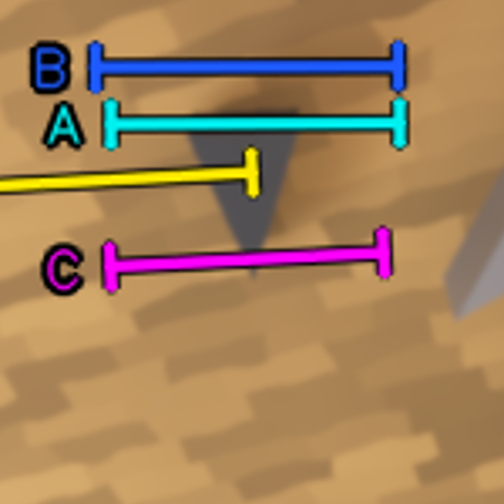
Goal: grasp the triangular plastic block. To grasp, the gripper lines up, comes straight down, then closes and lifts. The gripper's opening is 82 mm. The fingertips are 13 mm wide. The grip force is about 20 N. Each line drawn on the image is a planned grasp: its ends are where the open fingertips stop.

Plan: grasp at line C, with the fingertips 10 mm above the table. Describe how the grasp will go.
It's held firmly, and lifts cleanly.
